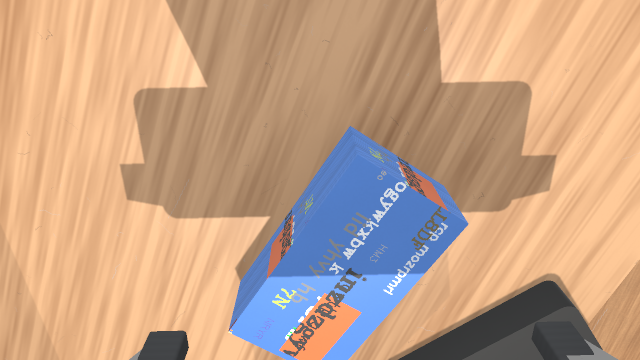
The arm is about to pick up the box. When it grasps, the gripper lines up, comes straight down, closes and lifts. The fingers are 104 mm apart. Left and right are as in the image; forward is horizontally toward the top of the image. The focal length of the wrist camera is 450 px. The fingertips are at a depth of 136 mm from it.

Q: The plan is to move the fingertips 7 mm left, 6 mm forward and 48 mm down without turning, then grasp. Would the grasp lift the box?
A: Yes

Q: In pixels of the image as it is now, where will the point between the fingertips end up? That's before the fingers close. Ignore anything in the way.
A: [331, 234]

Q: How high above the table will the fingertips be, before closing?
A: 11 mm

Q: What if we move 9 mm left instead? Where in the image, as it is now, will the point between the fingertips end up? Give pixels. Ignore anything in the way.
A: [332, 335]

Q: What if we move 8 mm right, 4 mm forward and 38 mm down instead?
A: [371, 254]
